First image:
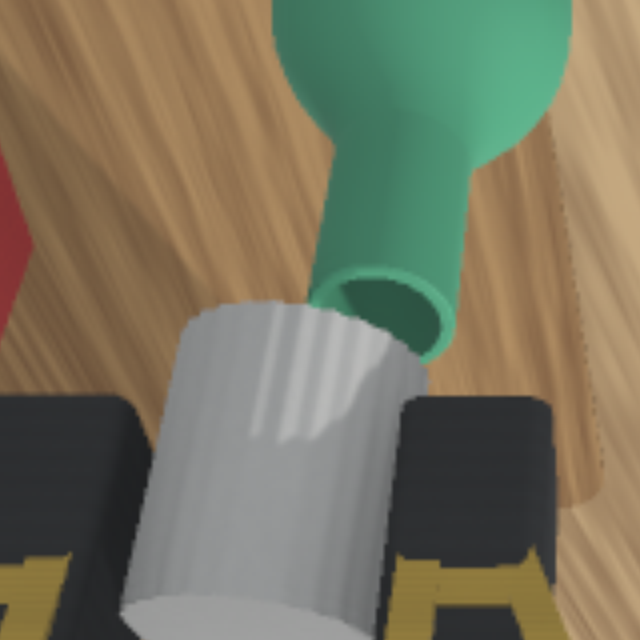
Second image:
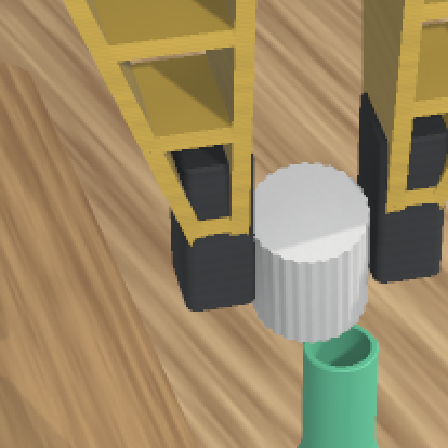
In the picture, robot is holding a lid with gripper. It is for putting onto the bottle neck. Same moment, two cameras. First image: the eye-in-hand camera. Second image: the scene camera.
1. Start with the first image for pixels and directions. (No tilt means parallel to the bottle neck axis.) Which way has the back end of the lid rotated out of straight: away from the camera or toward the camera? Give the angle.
Away from the camera, 16°
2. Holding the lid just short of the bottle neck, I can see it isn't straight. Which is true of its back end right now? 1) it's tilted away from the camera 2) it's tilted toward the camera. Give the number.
1
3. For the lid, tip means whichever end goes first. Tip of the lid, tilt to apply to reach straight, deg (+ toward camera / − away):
-16°
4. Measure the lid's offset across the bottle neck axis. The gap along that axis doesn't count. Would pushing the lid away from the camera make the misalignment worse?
No
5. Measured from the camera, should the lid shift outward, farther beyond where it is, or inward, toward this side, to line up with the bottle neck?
Outward
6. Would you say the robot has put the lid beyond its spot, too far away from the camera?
No
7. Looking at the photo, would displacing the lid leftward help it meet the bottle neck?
No
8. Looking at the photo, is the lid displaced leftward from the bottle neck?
Yes
